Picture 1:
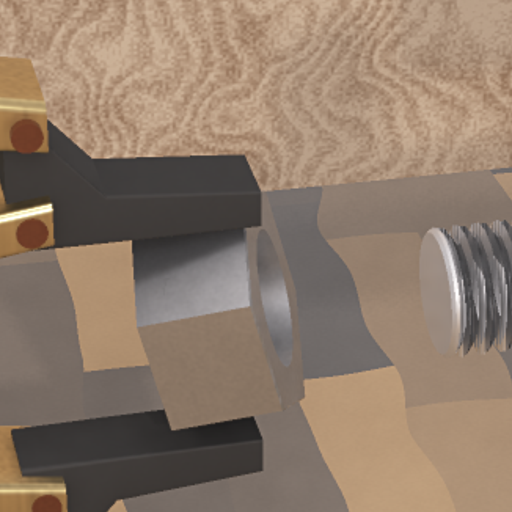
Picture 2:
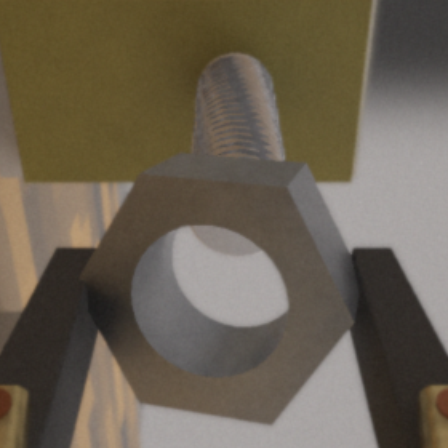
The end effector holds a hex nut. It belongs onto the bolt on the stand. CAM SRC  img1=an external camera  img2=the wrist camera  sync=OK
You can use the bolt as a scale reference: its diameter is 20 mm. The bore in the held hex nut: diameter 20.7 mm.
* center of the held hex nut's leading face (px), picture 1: (274, 297)
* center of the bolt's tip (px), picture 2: (239, 215)
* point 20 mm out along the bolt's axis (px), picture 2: (242, 280)
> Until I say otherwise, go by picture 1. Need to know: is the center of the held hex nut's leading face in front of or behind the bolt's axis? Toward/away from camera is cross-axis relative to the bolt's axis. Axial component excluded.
behind
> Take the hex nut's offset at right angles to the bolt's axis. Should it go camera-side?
Yes.
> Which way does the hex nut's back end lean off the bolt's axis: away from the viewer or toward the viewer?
away
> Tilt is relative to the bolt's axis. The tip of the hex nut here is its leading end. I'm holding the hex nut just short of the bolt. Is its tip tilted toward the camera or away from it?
Toward the camera.
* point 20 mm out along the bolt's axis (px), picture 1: (303, 309)
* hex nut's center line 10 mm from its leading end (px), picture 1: (209, 309)
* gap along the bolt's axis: 23.0 mm
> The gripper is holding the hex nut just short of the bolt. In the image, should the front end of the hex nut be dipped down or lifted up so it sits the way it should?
down
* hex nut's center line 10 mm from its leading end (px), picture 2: (221, 285)
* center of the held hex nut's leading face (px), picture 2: (237, 262)
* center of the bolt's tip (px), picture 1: (435, 293)
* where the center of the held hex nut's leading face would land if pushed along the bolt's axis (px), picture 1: (425, 279)
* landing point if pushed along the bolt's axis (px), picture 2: (235, 188)
